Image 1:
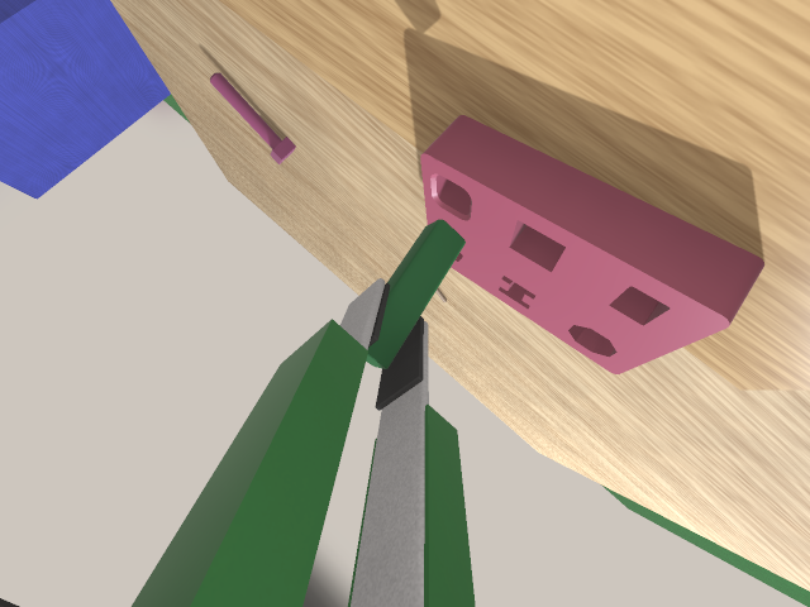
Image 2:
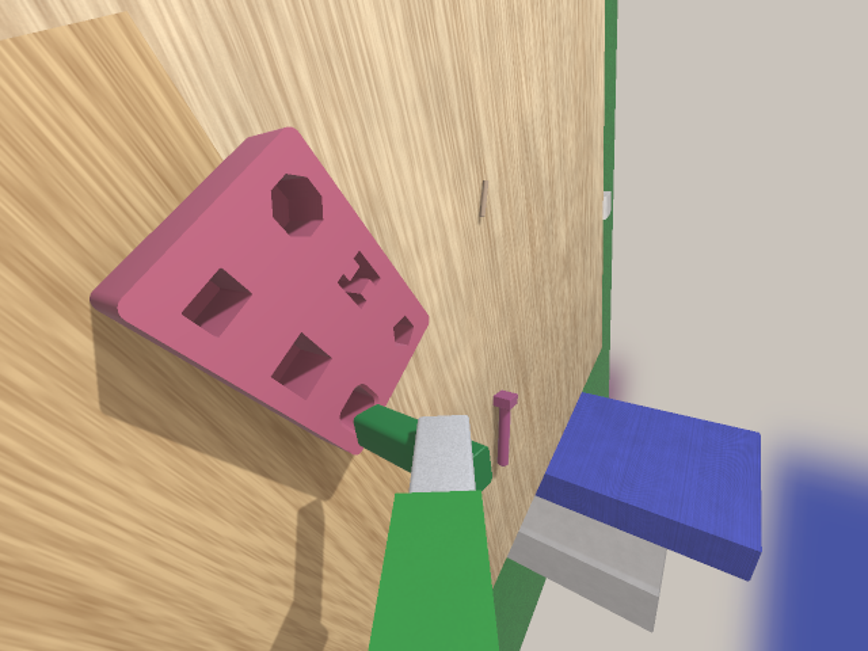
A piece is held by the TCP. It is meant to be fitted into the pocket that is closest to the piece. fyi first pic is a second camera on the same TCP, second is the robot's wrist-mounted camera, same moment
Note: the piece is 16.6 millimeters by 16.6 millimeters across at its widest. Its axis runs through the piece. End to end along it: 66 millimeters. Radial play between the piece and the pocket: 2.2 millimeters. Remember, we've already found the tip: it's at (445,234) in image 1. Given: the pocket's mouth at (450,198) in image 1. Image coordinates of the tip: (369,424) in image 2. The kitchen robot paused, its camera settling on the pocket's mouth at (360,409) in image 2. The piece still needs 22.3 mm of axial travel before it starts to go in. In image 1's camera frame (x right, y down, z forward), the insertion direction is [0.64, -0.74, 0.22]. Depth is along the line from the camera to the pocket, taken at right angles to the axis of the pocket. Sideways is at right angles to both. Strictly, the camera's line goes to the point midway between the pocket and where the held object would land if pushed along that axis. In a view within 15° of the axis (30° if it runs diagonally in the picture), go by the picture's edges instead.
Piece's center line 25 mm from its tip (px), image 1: (417,277)
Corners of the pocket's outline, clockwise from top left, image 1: (433,174), (469,194), (467,220), (434,201)
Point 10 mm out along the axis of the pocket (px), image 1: (438,211)
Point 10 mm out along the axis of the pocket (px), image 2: (373,414)
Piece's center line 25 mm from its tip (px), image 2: (403,440)
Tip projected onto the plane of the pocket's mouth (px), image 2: (338,412)
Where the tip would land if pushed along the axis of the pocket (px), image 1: (474,201)

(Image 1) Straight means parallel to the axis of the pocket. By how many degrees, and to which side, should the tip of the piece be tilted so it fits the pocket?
6.9° to the right

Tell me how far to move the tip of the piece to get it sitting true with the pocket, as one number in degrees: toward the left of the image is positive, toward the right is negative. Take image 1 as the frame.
-6.9°

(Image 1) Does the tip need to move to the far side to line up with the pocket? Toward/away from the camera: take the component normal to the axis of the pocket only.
Yes

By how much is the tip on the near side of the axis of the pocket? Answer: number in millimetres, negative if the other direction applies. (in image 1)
13

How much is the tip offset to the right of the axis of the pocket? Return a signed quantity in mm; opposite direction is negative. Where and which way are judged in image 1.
10

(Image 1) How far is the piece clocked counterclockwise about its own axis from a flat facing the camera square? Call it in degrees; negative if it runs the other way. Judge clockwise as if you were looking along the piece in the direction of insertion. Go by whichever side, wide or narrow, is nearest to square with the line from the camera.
-18.7

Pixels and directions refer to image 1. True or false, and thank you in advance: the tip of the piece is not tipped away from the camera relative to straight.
False
